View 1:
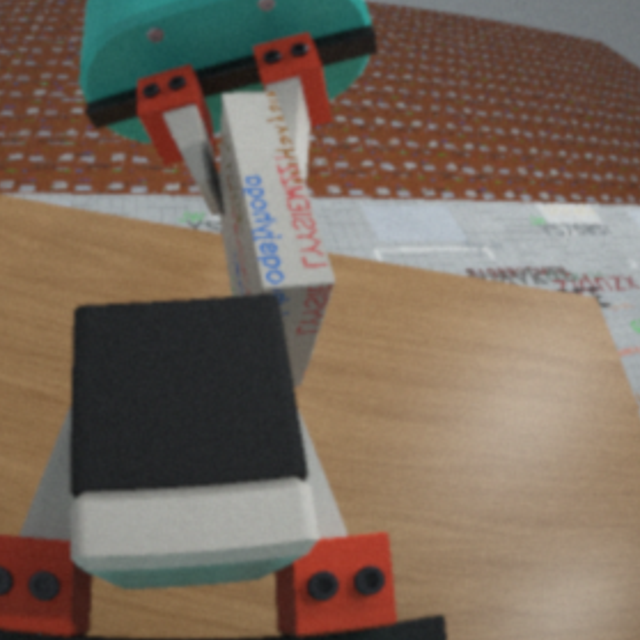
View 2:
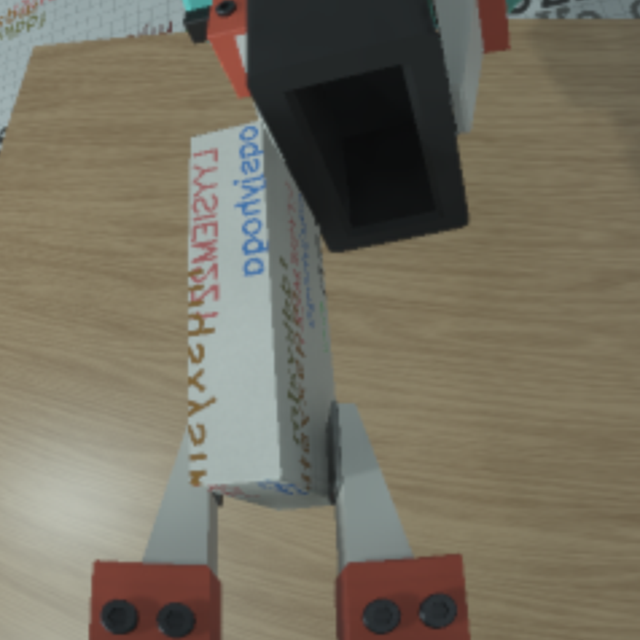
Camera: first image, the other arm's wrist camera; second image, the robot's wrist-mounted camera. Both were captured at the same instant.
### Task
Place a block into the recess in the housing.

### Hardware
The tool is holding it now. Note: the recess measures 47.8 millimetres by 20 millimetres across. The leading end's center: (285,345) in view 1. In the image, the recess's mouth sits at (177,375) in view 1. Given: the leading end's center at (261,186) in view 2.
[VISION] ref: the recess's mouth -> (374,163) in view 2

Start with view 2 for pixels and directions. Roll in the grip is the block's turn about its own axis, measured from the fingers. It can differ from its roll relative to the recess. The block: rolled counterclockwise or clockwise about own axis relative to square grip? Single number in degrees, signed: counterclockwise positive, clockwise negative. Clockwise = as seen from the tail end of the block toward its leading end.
17.3

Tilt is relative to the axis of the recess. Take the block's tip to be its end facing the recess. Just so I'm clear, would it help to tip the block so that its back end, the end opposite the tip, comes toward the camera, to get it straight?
Yes

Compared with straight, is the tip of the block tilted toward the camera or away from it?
The tip is tilted 4.5° toward the camera.

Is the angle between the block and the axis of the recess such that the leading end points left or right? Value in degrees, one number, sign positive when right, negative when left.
-1.2
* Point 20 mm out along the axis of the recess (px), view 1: (172,294)
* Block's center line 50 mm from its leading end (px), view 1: (250,180)
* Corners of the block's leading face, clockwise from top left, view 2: (190,136), (261,119), (319,226), (262,237)
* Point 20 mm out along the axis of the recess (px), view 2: (386,246)
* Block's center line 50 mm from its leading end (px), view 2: (275,434)
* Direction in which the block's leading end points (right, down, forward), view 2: [-0.06, -0.83, 0.56]
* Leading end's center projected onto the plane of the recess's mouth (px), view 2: (261,174)
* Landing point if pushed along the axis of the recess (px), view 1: (288,358)
